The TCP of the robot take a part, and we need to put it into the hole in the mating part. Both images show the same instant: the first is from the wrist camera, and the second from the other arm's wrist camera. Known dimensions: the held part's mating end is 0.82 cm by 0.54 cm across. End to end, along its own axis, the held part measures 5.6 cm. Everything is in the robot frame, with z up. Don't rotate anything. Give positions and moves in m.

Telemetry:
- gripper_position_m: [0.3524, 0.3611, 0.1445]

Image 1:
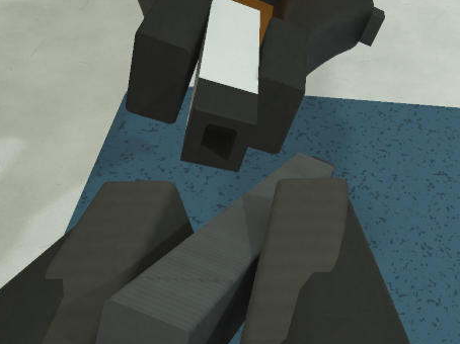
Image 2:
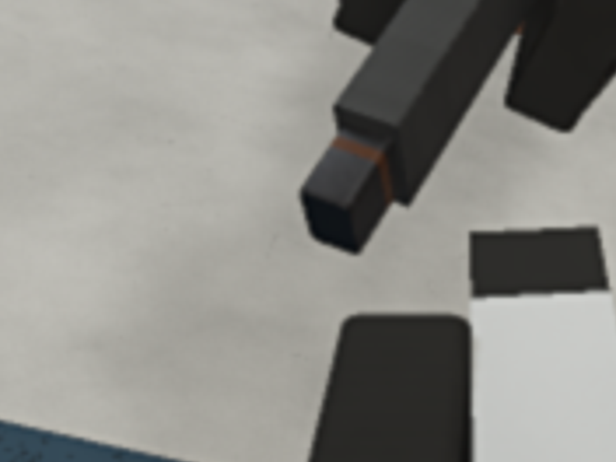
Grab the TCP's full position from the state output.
[0.3524, 0.3611, 0.1445]
